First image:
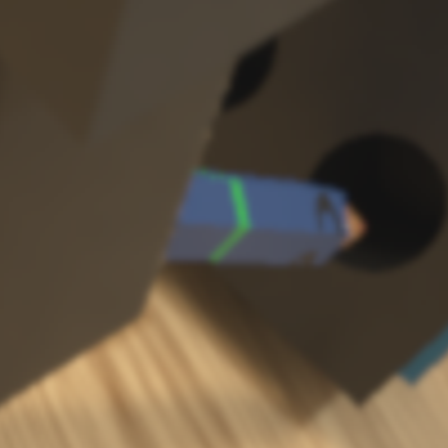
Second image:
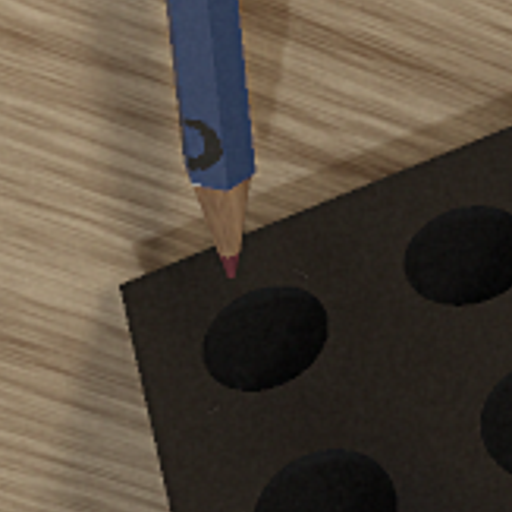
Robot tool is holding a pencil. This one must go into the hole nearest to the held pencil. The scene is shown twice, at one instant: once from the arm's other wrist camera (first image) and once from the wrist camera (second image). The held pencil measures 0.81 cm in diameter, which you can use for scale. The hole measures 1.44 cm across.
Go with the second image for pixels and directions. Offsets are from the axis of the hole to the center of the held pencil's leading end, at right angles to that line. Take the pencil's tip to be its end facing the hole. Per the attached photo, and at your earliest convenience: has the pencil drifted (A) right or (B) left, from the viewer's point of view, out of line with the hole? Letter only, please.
B
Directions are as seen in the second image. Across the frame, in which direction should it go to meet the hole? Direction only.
right
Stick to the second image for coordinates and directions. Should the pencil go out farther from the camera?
No
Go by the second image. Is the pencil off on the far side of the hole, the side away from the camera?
Yes
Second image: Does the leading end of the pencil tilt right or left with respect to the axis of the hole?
Left
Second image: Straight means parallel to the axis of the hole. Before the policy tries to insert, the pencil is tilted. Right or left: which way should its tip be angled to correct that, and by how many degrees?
Right, 12.8 degrees
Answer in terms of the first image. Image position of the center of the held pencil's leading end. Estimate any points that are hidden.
[359, 228]
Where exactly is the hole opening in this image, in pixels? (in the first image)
[374, 203]
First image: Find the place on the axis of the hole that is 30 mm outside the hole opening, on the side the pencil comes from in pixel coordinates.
[310, 244]
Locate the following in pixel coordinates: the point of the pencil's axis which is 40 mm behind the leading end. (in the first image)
[197, 215]
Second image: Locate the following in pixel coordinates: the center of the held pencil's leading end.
[231, 275]
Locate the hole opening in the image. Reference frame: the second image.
[265, 336]
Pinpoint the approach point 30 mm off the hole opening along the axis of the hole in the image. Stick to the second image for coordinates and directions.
[177, 105]
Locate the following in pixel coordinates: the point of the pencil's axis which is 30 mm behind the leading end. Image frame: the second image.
[204, 26]
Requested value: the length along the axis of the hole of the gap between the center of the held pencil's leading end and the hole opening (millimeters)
7.7 mm
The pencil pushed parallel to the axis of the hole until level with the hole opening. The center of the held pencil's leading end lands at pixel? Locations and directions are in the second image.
[253, 333]
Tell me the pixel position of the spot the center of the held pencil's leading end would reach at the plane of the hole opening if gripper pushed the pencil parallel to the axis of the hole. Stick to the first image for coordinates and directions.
[374, 218]
